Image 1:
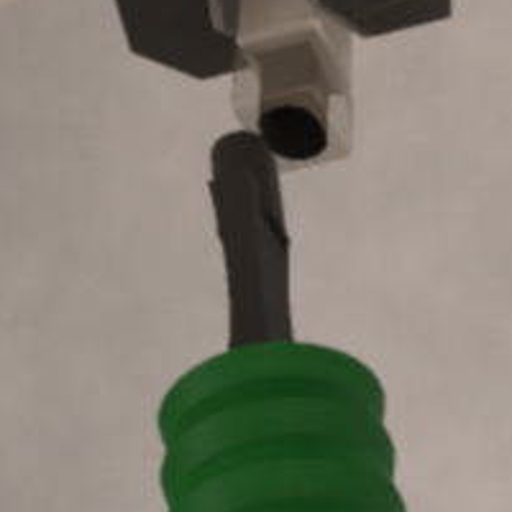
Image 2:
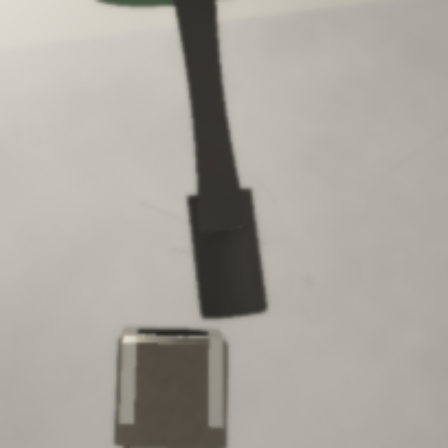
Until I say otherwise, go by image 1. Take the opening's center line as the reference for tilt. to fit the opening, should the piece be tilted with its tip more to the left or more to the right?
right

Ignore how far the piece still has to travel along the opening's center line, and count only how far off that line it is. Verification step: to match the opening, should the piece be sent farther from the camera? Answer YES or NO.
NO

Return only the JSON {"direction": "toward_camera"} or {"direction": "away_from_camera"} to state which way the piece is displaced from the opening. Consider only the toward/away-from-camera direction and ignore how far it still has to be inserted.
{"direction": "away_from_camera"}

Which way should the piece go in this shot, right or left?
It should go right.

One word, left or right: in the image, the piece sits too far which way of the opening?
left

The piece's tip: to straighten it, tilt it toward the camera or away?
Toward, by 2.7°.

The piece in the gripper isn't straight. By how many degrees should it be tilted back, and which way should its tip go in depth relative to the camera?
2.7°, tip toward the camera

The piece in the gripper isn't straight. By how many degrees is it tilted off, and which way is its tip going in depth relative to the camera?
2.7°, tip away from the camera
